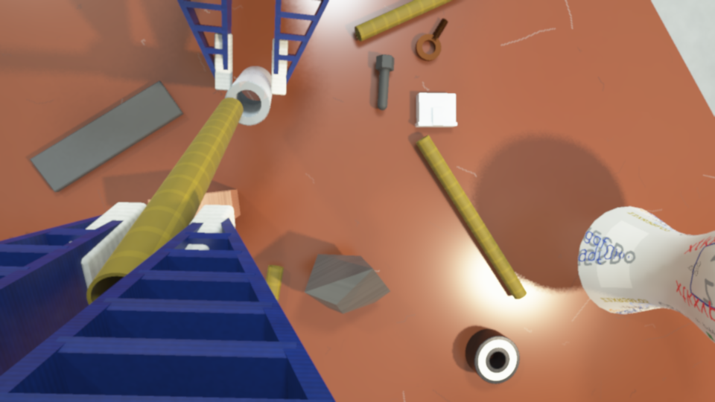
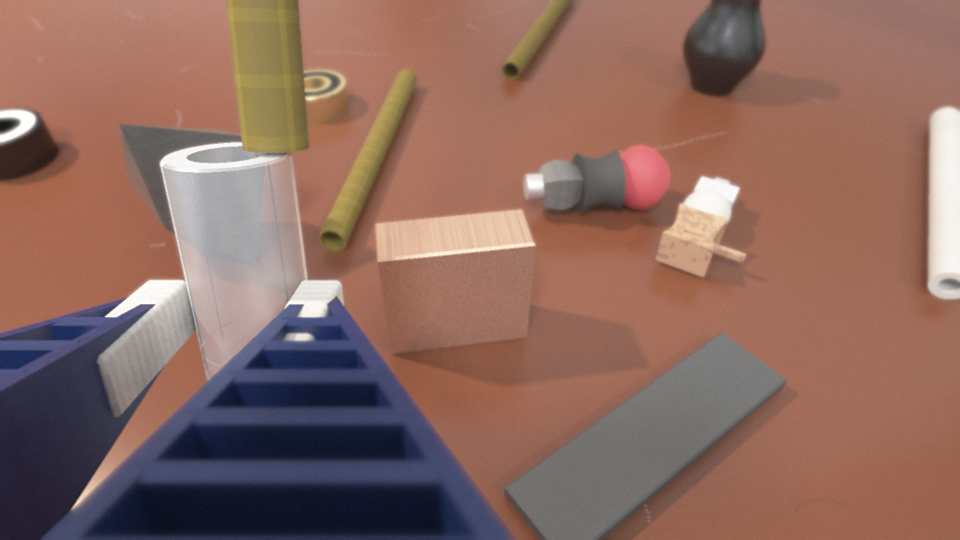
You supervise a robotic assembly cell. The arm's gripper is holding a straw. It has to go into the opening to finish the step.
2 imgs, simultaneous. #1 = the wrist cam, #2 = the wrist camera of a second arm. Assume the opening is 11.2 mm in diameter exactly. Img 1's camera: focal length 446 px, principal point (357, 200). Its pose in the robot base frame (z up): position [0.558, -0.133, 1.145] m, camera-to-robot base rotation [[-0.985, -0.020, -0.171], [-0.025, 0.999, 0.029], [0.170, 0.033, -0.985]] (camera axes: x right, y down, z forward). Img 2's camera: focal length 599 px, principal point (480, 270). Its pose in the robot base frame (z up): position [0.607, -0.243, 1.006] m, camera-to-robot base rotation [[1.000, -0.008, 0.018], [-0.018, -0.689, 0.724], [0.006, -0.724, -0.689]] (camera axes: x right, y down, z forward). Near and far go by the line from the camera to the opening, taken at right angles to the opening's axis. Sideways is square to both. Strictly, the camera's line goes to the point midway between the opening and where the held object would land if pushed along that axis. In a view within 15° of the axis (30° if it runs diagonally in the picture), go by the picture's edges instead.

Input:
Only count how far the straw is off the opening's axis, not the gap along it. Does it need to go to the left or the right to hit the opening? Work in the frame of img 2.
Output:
left

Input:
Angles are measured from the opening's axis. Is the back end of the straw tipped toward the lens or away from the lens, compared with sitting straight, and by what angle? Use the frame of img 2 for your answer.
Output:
Away from the lens, 2°

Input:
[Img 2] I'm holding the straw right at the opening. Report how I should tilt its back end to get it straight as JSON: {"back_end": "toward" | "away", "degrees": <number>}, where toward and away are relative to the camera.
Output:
{"back_end": "toward", "degrees": 2}

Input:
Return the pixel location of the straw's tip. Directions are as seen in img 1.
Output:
(231, 109)

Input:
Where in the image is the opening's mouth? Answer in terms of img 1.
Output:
(247, 103)

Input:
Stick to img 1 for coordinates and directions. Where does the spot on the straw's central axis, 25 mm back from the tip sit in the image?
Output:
(221, 125)

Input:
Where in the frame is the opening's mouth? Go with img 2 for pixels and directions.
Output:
(227, 154)

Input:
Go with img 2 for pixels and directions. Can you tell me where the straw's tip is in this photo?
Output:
(276, 147)

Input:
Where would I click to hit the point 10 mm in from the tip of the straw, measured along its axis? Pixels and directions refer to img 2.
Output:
(270, 78)

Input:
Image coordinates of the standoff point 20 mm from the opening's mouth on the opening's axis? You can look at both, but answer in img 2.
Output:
(202, 6)

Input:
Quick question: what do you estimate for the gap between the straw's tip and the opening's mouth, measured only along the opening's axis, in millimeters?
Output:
0 mm

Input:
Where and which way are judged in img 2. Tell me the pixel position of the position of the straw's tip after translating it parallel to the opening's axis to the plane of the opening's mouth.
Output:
(276, 150)

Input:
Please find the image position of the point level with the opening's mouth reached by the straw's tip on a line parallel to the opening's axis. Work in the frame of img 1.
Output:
(231, 109)
